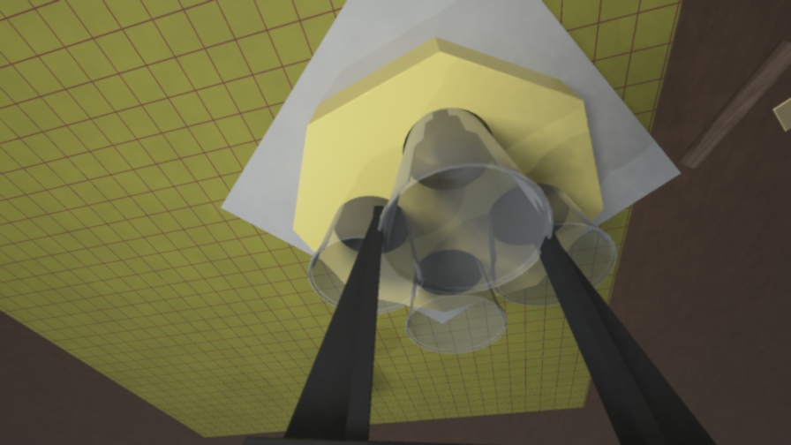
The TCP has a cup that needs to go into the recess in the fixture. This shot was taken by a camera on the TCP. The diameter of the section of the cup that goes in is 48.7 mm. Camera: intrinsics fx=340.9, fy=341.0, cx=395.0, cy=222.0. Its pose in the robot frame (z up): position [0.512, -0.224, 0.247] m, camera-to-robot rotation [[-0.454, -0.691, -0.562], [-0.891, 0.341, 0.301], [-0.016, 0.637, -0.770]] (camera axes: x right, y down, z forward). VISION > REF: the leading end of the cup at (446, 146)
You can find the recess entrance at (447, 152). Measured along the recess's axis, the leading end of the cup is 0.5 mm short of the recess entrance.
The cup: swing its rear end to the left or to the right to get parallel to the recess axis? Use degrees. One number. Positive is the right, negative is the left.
0.6
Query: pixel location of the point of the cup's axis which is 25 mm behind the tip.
(450, 167)
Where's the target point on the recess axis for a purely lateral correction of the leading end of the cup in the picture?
(448, 152)
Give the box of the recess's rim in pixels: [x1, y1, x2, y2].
[402, 108, 494, 190]
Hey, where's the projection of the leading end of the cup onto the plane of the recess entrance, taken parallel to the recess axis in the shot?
(446, 146)
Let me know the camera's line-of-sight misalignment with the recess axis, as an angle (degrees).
28.9
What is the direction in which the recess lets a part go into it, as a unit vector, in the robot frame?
[0.00, 0.00, -1.00]
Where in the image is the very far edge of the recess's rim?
(455, 188)
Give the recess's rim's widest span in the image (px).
93
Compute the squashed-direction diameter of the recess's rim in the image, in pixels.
80
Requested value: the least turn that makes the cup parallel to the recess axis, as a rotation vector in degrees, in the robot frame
[1, 0, 0]
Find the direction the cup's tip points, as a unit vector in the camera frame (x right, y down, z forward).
[0.03, -0.64, 0.77]
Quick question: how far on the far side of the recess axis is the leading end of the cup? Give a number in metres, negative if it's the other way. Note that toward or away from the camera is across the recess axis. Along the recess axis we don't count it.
-0.0046
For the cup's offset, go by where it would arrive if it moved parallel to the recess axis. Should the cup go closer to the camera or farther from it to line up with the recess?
Farther
